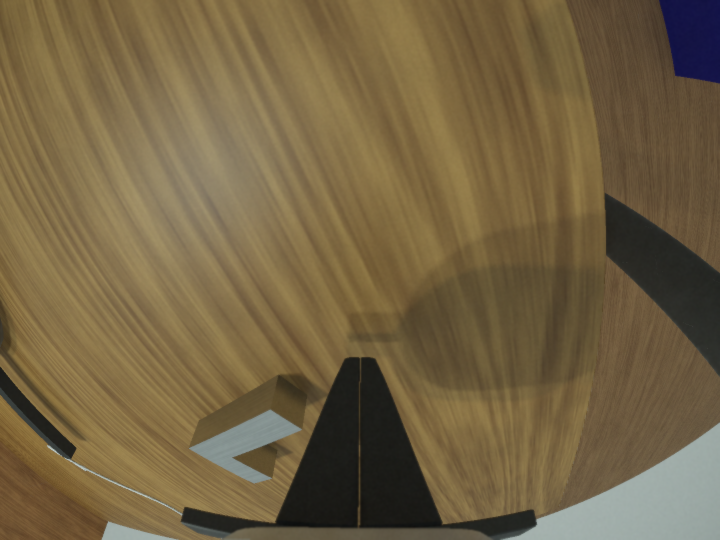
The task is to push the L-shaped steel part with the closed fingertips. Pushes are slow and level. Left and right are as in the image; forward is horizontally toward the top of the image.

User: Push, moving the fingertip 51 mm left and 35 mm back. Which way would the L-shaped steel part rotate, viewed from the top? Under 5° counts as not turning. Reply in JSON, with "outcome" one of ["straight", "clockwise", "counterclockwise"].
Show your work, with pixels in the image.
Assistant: The push goes from (360, 361) to (256, 405).
In the image, it goes mostly left.
The center of mass is at (243, 435).
The push's line passes above the center of mass.
Pushing left, above the center of mass, turns it counterclockwise.
Answer: {"outcome": "counterclockwise"}
